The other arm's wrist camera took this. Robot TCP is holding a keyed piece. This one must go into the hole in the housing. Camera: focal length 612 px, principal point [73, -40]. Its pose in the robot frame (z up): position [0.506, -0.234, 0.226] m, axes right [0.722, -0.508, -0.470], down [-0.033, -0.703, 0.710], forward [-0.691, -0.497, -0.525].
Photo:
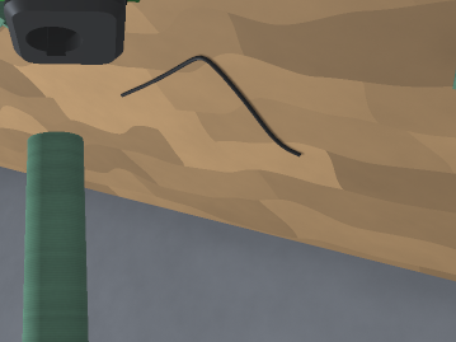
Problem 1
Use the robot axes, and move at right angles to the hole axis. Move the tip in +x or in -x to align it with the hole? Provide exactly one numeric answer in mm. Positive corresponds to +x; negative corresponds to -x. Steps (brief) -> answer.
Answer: Move right ≈ -1.7 mm, along [0.71, -0.55, -0.44]
Move away from the camera ≈ 0.6 mm, along [-0.63, -0.78, -0.02]
x: -1.7 × 0.71 + 0.6 × -0.63 = -1.6 mm
Answer: -1.6
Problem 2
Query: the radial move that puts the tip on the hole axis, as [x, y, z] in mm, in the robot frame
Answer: [-1.6, 0.4, 0.7]
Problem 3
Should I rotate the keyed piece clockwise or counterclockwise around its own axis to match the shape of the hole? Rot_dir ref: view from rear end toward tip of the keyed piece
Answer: clockwise
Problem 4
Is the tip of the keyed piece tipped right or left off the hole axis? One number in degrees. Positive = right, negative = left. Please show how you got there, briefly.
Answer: Tip at [55, 140]
30 mm back along its center line: [55, 281]
If it were straight, that would be at [48, 281]
The difference has a component of 6.9 px right
At about 4.71 px/mm, that's 6.9 / 4.71 = 1.5 mm
Its rear end leans asin(1.5 / 30) = 3° that way, so its tip points left
Answer: -3
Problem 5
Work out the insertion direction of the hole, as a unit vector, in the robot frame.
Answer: [-0.33, 0.29, -0.90]
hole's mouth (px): [54, 40]
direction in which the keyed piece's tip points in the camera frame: [-0.02, -0.83, 0.56]
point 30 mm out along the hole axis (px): [47, 154]
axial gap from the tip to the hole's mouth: 26.9 mm
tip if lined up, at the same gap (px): [48, 141]
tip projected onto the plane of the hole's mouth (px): [60, 39]
